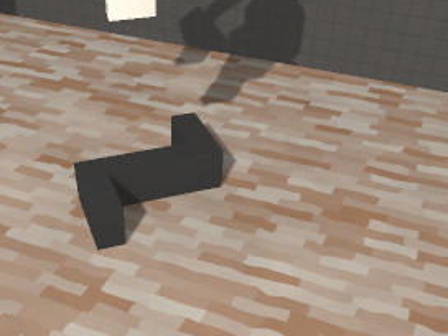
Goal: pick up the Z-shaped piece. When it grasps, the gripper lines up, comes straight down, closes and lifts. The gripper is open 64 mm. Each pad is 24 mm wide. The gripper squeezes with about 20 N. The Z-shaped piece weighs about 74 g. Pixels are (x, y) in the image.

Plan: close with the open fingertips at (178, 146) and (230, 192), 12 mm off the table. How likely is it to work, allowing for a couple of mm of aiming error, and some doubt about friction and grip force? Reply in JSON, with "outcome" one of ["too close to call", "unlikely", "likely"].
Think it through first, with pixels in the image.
Way in: a finger hits the Z-shaped piece at (192, 123).
Answer: {"outcome": "unlikely"}
